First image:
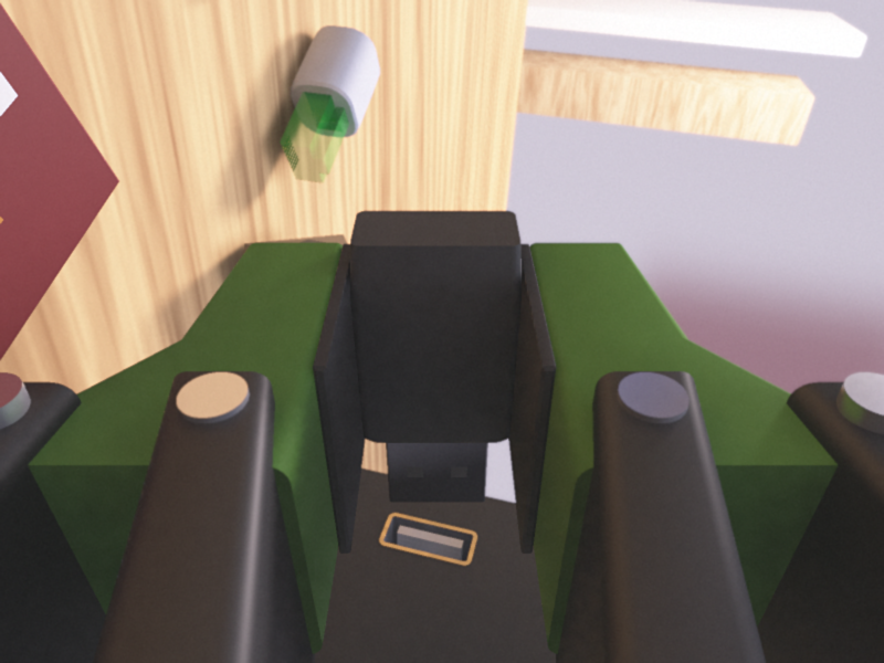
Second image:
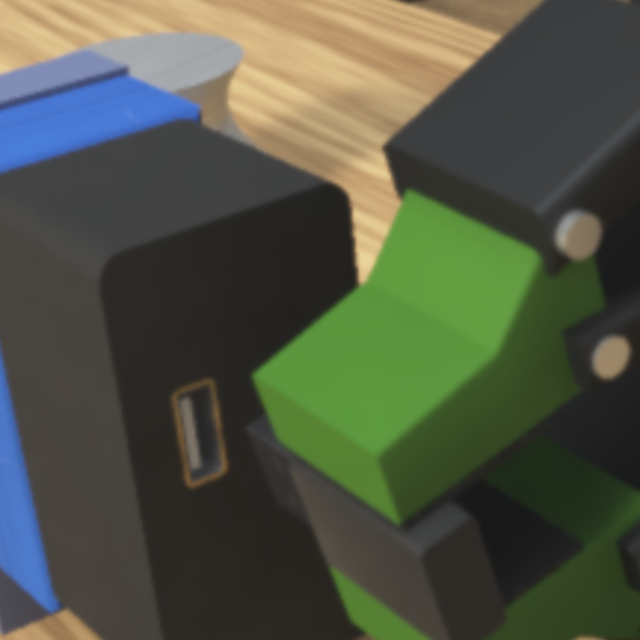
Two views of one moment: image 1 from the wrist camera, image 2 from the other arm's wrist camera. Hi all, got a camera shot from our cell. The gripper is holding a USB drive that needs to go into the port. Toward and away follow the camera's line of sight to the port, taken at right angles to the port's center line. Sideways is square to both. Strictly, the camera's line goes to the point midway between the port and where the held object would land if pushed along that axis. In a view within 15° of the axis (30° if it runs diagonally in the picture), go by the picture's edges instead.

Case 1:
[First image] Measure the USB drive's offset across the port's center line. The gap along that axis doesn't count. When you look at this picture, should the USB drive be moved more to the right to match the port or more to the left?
left

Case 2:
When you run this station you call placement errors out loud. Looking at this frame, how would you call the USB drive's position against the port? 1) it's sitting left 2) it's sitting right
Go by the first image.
2

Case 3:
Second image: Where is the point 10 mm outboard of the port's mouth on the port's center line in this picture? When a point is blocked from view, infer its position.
(242, 461)

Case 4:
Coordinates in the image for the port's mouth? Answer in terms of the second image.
(200, 433)

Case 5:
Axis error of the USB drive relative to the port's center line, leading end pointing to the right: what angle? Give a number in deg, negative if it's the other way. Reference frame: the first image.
2

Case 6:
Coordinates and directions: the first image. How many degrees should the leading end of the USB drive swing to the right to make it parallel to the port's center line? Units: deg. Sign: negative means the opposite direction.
-2

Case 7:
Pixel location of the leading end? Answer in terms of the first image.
(437, 489)

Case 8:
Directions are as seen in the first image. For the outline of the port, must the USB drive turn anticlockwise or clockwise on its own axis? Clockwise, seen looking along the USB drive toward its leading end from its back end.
clockwise

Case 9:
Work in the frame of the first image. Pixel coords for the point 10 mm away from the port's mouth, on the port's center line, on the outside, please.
(430, 492)

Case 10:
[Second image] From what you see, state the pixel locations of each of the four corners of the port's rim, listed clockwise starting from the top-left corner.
(176, 395), (209, 382), (223, 470), (190, 483)

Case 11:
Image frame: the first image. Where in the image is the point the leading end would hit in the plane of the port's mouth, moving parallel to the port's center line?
(434, 555)

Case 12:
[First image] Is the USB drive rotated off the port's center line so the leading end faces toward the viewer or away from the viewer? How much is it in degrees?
0°

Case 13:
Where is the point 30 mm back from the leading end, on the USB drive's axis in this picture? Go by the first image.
(436, 290)

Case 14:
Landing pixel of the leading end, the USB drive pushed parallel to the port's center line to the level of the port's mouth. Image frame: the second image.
(216, 415)

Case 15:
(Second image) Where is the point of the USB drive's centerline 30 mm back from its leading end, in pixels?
(425, 560)

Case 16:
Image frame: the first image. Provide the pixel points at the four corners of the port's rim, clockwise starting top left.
(393, 515), (473, 534), (466, 562), (382, 541)

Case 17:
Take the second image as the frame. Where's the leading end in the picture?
(275, 454)

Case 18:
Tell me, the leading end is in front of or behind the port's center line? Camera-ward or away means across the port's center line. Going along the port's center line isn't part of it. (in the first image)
in front

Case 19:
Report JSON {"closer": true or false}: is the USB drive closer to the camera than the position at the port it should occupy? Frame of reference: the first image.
{"closer": true}

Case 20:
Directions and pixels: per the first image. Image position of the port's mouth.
(428, 538)
